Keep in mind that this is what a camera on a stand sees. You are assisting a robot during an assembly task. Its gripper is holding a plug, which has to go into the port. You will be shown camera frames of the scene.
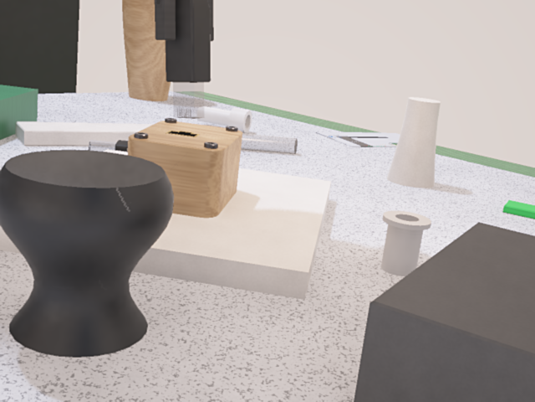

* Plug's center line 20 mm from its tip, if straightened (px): (192, 70)
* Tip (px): (188, 117)
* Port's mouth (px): (182, 133)
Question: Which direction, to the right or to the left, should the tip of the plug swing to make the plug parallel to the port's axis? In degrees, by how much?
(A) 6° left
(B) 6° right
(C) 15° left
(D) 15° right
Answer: A
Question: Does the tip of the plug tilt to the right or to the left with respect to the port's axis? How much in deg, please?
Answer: 6° right
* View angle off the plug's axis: 86°
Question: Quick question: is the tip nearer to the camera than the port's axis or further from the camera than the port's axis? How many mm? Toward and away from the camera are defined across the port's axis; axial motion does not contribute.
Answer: Hard to tell from this view: somewhere between 9 mm nearer and 1 mm further. I'd look again from closer, or from another side.
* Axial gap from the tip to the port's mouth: 8 mm
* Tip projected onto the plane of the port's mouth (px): (187, 136)
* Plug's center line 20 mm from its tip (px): (188, 70)
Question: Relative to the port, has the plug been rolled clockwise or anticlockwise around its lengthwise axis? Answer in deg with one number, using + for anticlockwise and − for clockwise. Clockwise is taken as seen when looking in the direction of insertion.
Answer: -25
